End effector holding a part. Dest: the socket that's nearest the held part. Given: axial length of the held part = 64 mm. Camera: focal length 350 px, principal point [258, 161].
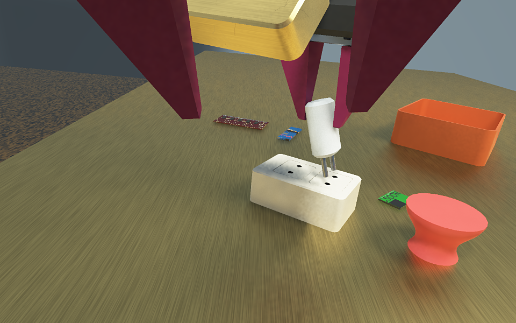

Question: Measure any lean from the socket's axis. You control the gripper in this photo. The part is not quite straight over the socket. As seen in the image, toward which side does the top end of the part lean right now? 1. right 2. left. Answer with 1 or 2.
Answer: 2
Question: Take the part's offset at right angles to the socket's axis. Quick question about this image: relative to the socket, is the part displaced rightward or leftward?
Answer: It's displaced leftward.
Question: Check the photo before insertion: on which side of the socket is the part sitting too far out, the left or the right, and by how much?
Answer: The left, 2.0 mm
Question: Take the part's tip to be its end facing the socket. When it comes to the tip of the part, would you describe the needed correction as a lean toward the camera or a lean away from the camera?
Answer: Away
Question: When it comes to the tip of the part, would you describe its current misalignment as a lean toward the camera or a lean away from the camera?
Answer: Toward
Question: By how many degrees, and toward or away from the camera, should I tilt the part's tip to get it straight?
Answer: 6 degrees, away from the camera.
